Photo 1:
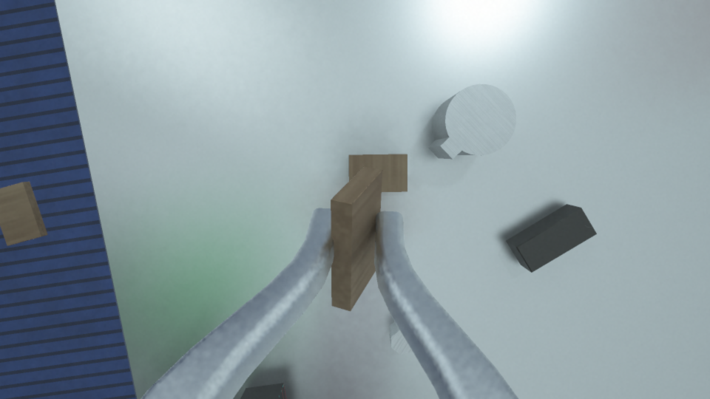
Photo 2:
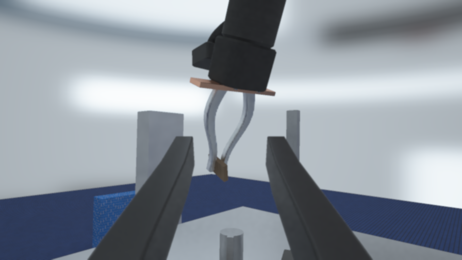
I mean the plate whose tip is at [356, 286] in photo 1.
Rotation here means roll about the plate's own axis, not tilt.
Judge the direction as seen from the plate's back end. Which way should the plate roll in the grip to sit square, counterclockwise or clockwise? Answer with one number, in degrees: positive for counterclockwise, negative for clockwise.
18.9

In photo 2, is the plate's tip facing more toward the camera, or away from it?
toward

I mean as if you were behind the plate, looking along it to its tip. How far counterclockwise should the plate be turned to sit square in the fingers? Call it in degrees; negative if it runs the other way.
18.9

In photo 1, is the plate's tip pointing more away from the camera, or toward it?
away
